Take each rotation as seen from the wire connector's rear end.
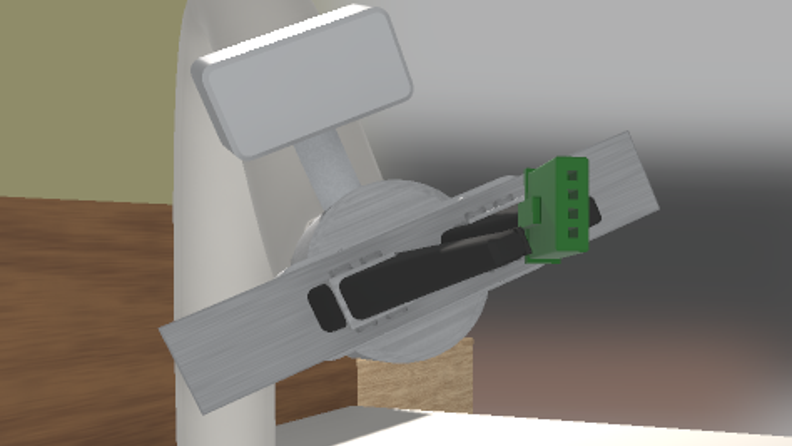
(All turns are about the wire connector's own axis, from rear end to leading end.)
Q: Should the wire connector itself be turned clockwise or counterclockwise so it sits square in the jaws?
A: Clockwise
